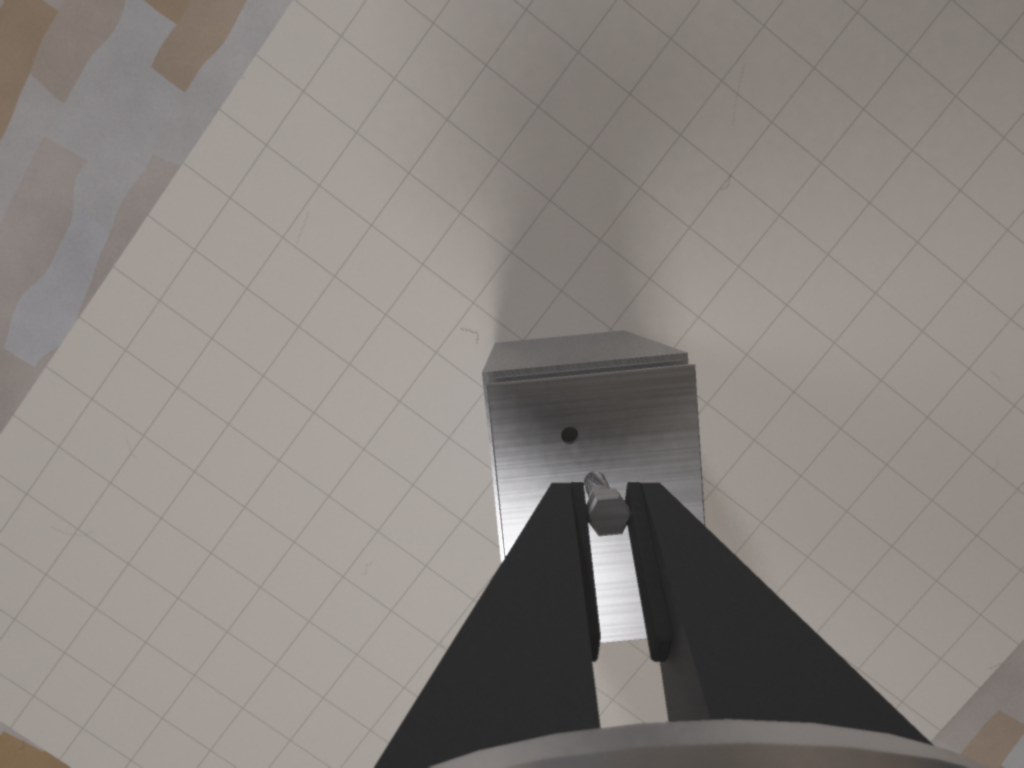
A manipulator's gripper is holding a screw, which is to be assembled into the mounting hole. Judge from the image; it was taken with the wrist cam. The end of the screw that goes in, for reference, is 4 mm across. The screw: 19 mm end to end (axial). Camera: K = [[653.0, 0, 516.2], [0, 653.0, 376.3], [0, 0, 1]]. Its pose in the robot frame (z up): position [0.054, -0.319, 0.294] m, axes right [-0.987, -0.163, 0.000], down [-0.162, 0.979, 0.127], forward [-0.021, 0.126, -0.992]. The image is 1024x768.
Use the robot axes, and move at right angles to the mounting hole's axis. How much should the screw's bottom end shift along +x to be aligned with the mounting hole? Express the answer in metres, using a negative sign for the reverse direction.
0.001

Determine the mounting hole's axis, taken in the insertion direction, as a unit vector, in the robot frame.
[0.00, 0.00, -1.00]

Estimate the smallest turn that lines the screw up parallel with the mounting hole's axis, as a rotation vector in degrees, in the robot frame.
[0, 0, 0]

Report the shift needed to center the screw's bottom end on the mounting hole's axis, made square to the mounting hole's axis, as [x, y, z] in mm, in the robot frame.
[1.4, 0.2, 0.0]

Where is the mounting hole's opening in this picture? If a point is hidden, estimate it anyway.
(569, 435)

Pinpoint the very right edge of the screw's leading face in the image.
(605, 481)

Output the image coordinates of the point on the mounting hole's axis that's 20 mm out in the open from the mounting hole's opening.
(577, 456)

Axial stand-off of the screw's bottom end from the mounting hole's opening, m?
Unclear when looking along the axis: probably 0.030 to 0.046 m. A look from the side would help.

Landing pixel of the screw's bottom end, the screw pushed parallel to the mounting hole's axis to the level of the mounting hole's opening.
(575, 435)

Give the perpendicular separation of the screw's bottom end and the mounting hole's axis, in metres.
0.001
